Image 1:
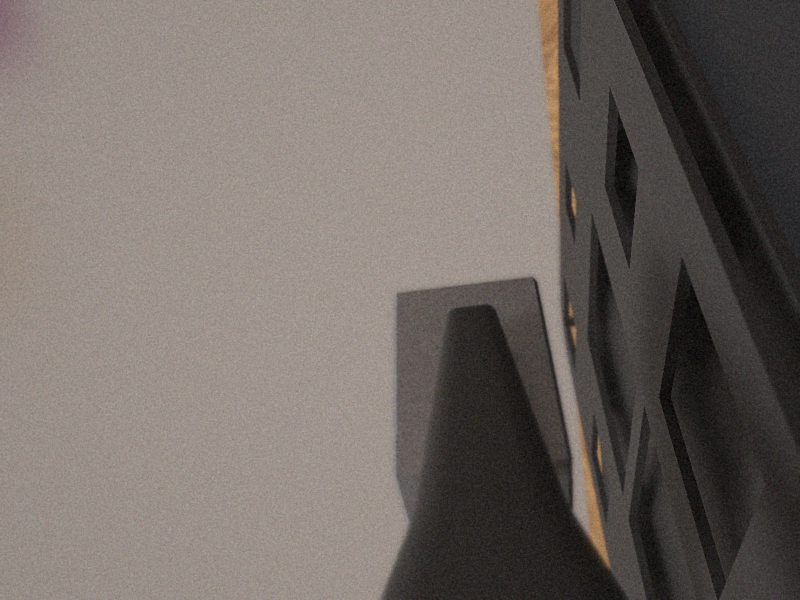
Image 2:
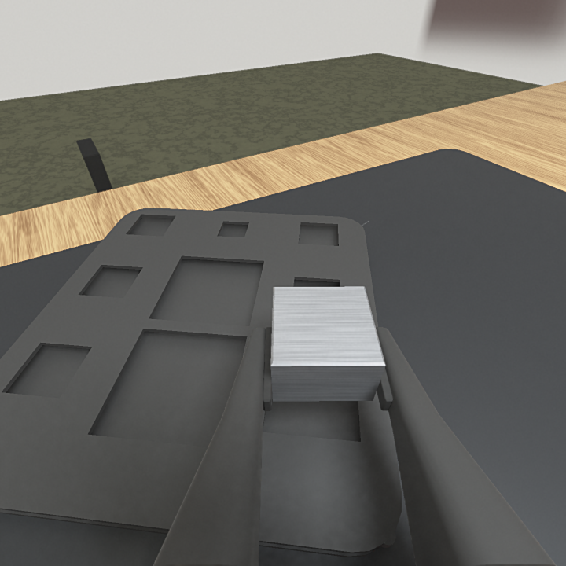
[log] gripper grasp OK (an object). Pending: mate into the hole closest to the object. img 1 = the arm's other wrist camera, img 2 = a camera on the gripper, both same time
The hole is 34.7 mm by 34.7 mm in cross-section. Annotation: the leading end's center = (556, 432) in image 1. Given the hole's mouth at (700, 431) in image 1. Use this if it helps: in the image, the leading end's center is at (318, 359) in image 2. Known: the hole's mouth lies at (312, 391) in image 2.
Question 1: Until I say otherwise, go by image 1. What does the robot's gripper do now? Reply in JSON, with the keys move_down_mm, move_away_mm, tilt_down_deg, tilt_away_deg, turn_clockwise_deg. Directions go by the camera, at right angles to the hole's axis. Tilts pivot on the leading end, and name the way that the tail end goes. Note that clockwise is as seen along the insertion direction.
{"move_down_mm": 1.8, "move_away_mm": 0.1, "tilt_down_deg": 0, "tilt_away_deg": 0, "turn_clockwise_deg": 6}
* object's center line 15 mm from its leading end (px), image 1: (451, 442)
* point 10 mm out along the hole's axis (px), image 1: (626, 438)
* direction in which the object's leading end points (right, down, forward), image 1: [0.99, -0.12, -0.11]
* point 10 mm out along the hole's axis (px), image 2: (314, 377)
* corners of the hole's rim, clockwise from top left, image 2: (273, 351), (355, 358), (360, 441), (262, 432)
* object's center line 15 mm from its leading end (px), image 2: (321, 332)
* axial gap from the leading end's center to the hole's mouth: 20 mm
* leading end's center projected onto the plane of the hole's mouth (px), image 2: (315, 388)
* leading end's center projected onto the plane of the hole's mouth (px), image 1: (698, 418)
